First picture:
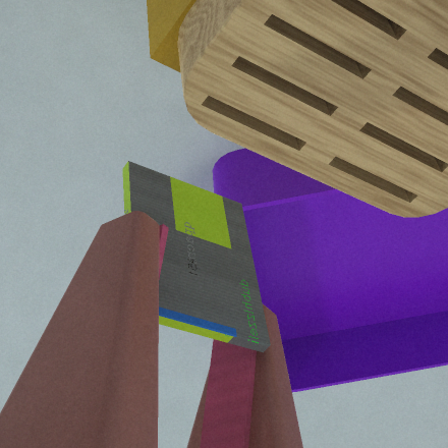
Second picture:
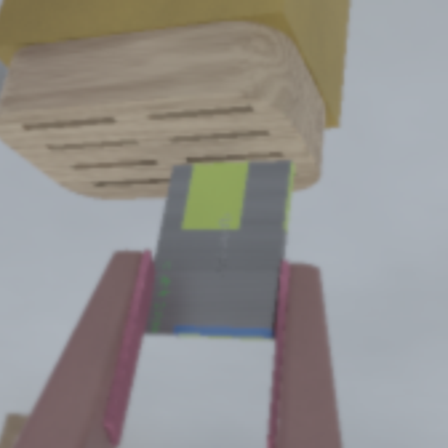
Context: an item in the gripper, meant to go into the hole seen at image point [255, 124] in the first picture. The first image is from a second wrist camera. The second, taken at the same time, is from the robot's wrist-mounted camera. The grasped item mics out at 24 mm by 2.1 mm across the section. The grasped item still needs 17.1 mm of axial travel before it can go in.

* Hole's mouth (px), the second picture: (199, 113)
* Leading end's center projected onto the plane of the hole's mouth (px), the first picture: (178, 127)
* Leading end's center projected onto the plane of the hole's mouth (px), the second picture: (243, 87)
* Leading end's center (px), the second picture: (232, 164)
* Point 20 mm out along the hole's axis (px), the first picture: (270, 192)
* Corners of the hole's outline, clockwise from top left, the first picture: (208, 95), (306, 142), (299, 150), (201, 104)
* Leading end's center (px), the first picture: (184, 186)

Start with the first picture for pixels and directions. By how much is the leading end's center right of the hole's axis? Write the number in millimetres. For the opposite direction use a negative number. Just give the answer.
-15.3

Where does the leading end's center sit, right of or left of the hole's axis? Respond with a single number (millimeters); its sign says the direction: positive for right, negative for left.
-15.3

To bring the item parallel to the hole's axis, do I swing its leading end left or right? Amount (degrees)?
1° right
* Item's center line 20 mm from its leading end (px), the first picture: (195, 270)
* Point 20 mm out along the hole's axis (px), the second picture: (184, 199)

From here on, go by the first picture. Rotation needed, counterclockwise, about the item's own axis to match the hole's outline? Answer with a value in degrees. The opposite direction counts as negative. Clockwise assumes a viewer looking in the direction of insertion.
-1

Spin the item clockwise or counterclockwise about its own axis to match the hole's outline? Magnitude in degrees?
1° clockwise
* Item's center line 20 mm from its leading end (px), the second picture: (216, 267)

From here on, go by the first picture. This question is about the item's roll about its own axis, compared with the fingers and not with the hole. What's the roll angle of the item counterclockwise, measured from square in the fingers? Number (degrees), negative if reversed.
19
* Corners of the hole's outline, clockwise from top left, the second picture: (145, 114), (250, 105), (255, 111), (150, 120)

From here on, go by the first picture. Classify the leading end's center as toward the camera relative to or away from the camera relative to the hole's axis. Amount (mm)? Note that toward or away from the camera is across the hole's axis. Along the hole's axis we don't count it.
2.3 mm toward

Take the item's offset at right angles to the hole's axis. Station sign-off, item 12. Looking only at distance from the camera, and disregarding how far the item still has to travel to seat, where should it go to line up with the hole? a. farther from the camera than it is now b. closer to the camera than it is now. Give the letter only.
a

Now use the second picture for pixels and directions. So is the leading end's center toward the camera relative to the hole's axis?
Yes

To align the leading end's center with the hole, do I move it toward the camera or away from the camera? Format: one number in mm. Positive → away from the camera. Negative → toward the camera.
13.2

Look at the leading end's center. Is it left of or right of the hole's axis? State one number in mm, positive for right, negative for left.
8.2

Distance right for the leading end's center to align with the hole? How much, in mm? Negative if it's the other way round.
-8.2

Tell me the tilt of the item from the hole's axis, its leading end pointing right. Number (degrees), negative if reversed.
1
